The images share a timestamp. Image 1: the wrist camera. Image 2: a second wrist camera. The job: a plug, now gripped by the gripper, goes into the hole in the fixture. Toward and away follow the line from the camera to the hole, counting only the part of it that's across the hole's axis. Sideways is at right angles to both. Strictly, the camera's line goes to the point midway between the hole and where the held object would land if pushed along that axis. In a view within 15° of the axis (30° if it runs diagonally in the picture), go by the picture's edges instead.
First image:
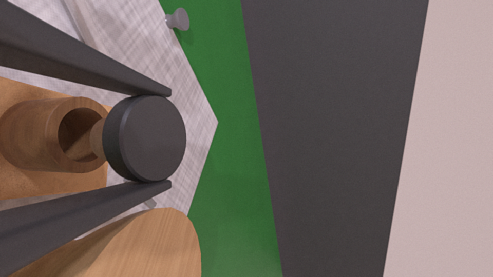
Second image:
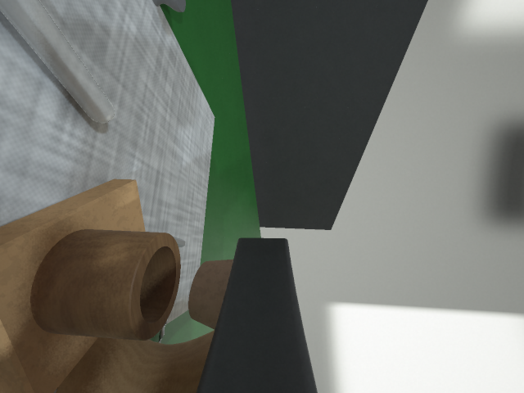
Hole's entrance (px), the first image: (85,135)
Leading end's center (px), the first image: (111,139)
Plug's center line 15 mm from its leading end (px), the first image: (134,138)
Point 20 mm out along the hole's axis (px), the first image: (118,134)
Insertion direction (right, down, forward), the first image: [-0.95, 0.00, 0.31]
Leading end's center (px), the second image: (202,289)
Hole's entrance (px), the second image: (160,282)
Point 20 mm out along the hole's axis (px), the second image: (213,286)
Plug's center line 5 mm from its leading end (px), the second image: (215,291)
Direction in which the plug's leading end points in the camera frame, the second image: [-0.98, -0.08, 0.20]
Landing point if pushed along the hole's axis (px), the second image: (161,286)
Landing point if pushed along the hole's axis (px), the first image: (85,139)

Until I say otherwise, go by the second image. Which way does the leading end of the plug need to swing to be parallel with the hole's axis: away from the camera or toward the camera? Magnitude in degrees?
Toward, 5.9 degrees

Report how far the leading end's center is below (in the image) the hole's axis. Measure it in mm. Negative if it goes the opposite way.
1

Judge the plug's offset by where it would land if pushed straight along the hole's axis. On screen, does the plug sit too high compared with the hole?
No

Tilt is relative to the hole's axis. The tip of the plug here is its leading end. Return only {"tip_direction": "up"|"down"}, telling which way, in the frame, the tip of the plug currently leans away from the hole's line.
{"tip_direction": "up"}

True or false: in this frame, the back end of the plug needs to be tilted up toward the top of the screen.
True

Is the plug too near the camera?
No

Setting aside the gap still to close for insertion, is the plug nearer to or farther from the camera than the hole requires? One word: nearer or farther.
farther

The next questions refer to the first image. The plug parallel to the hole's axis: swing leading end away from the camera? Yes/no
No

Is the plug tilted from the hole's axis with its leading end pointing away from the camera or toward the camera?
Away
